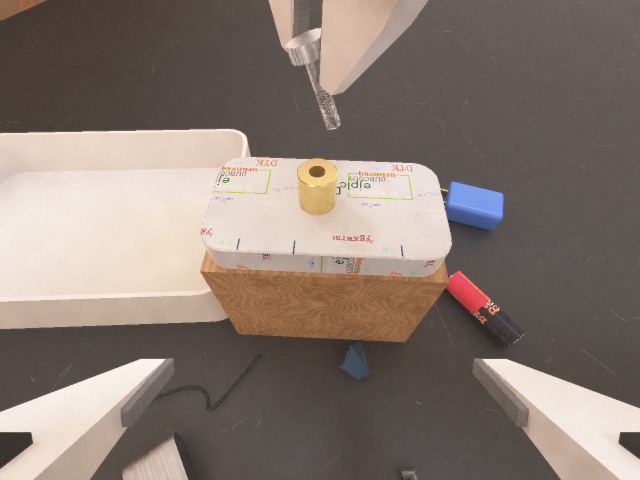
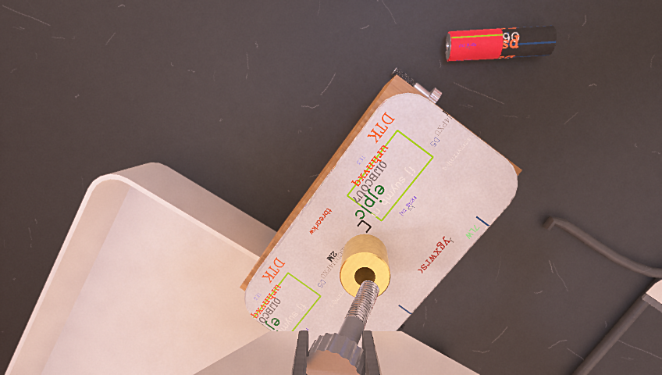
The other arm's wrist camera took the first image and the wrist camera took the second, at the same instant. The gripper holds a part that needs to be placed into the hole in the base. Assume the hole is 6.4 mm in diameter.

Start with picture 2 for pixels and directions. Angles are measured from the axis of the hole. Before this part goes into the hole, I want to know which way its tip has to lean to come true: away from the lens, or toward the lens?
Away from the lens

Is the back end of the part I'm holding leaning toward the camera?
No.

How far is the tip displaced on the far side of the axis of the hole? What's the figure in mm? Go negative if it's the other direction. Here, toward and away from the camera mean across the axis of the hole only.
-5.7

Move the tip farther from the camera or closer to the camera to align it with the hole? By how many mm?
farther, 5.7 mm

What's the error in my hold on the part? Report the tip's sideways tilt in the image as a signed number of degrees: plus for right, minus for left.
16.4°

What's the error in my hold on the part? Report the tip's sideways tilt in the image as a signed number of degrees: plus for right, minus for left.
16.4°
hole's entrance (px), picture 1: (317, 171)
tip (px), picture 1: (333, 125)
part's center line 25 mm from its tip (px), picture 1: (308, 46)
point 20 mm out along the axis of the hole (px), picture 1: (317, 126)
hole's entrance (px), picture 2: (364, 276)
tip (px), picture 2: (370, 288)
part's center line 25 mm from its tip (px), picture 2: (335, 365)
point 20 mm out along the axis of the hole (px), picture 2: (364, 311)
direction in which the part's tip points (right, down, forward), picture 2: [0.36, -0.39, 0.85]
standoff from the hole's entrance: 18.5 mm
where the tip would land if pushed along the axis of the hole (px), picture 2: (369, 259)
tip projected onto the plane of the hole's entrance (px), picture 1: (331, 167)

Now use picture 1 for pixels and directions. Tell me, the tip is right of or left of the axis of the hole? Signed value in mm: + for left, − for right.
-5.4
